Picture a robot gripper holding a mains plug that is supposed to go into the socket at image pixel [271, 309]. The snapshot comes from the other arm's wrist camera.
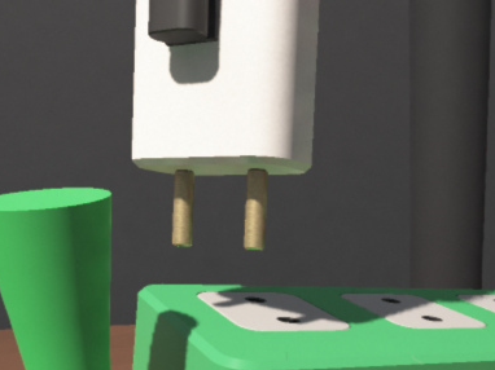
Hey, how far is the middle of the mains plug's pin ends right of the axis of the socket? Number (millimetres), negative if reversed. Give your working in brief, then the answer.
Leading end at (217, 247), socket at (271, 309)
Gap along the axis ≈ 16.2 mm
Pushed straight in, it lands at (210, 319)
Its miss has a component of 59.5 px left
Scale that way ≈ 4.29 px/mm
Offset = 59.5 / 4.29 = 13.9 mm
Answer: -13.9

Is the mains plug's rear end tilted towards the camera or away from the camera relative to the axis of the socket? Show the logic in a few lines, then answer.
If it were straight, the mains plug would be seen about 81° from end-on
It's seen about 90° from end-on
Its rear end leans 90 - 81 = 9° away from the camera, so its leading end points towards the camera
Answer: Away

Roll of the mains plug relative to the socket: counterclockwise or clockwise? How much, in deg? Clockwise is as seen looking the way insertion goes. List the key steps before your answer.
Across its leading end, its midline runs from (174, 245) to (262, 250)
Matched to the socket, that would run from (198, 247) to (238, 248)
So it's rolled about 33° counterclockwise
Answer: 33 degrees counterclockwise

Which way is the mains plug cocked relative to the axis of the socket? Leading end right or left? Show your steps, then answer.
Leading end at (217, 247)
50 mm back along its center line: (226, 11)
If it were straight, that would be at (241, 3)
The difference has a component of 16.2 px left
At about 4.89 px/mm, that's 16.2 / 4.89 = 3.3 mm
Its rear end leans asin(3.3 / 50) = 4° that way, so its leading end points right
Answer: Right

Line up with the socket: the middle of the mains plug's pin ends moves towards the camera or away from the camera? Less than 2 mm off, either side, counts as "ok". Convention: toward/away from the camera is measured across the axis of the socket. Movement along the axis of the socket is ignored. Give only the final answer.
Away

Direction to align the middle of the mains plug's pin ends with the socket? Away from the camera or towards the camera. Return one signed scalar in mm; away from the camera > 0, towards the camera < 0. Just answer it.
15.9

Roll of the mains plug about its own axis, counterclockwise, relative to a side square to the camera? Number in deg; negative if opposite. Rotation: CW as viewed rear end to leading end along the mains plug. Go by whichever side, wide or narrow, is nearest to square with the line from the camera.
-35
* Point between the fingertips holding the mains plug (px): (222, 57)
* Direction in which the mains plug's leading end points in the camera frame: [-0.05, 1.00, 0.08]
